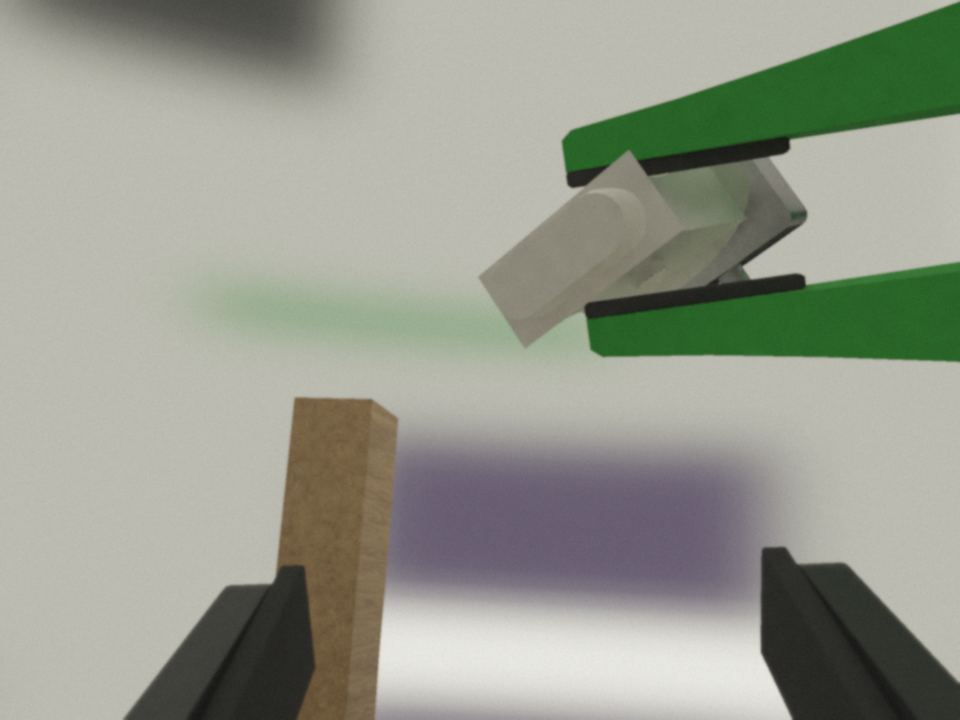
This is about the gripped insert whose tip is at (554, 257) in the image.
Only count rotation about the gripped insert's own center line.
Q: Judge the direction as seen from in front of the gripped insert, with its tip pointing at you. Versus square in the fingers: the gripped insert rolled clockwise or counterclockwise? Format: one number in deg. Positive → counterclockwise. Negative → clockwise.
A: 28

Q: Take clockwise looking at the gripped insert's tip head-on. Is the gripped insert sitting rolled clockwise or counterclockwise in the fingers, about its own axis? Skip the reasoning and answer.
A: counterclockwise
